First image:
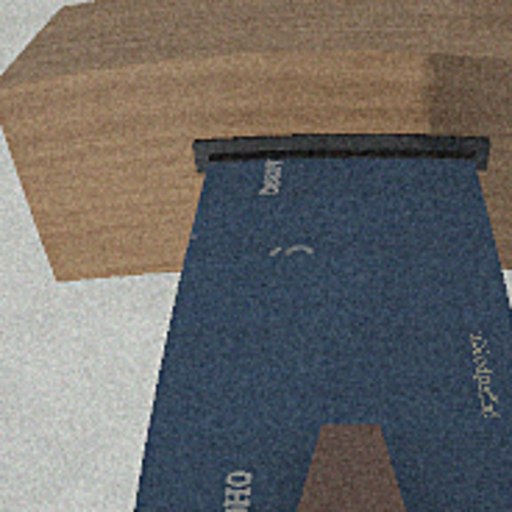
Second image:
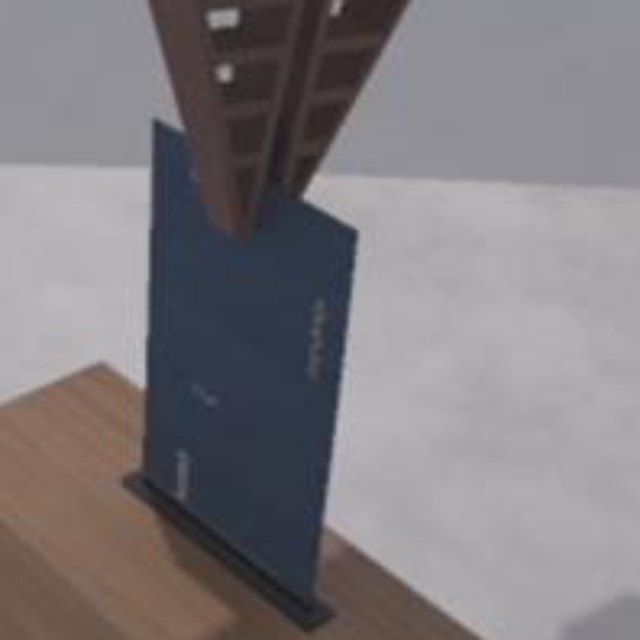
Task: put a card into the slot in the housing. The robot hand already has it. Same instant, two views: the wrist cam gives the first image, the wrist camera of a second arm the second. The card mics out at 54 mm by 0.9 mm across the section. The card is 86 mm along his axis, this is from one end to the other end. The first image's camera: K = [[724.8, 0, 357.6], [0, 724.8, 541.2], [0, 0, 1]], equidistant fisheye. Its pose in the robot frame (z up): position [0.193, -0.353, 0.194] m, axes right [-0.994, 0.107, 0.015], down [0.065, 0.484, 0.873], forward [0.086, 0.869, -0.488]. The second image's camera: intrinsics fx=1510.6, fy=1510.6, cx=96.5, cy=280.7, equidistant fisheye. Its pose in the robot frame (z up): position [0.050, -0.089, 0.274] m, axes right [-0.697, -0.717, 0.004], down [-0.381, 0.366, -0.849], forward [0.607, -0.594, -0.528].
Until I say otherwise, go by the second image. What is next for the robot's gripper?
It's lined up and straight, so guide it straight in.
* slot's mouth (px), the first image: [341, 152]
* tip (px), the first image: [341, 159]
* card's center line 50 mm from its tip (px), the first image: [341, 323]
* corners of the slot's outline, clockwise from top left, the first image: [209, 153], [473, 151], [472, 159], [210, 161]
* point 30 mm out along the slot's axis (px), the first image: [341, 236]
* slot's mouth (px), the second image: [223, 542]
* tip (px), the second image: [223, 532]
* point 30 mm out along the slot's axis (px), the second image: [231, 431]
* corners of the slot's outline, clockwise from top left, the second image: [139, 480], [146, 477], [315, 609], [308, 613]
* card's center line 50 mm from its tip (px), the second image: [238, 336]
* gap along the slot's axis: 3.0 mm
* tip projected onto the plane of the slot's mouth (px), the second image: [223, 542]
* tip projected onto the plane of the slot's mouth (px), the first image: [341, 152]
